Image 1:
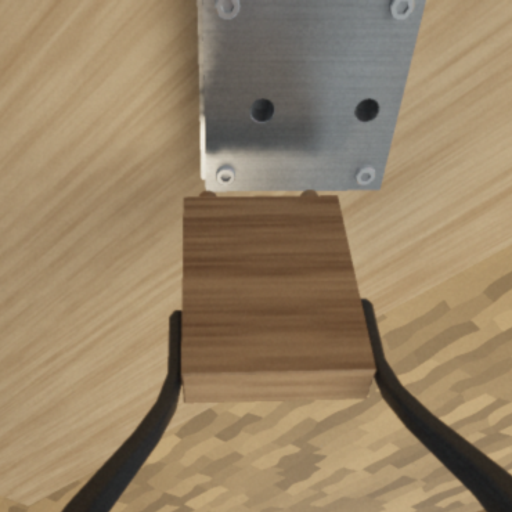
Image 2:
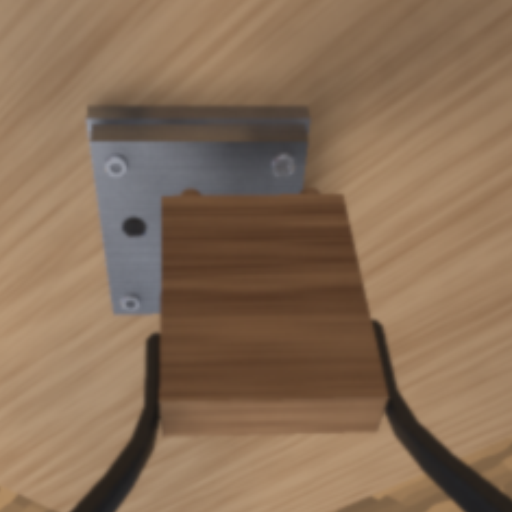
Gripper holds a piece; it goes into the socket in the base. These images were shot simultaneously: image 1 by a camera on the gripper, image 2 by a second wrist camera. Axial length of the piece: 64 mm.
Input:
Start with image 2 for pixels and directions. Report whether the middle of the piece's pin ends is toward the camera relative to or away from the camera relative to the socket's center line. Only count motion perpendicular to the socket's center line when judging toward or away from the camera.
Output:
toward

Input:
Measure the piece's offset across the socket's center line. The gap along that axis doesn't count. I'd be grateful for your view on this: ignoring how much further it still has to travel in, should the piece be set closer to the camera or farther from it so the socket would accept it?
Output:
farther

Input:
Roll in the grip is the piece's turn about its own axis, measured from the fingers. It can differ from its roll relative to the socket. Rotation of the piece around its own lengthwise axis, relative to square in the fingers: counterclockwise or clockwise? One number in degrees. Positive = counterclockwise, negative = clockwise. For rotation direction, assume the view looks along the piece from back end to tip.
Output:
-3.7

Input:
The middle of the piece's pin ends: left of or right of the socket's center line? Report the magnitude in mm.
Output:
right, 15.3 mm
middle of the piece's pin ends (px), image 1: [258, 196]
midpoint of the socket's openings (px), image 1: [314, 111]
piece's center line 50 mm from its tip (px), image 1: [272, 336]
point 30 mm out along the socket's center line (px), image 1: [329, 182]
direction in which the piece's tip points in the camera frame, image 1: [-0.04, -0.82, 0.57]
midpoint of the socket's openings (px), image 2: [187, 227]
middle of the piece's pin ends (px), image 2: [249, 195]
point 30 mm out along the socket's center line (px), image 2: [189, 310]
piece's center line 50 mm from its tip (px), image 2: [266, 359]
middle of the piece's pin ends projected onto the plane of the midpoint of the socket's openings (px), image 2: [246, 166]
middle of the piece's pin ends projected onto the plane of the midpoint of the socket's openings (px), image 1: [255, 171]
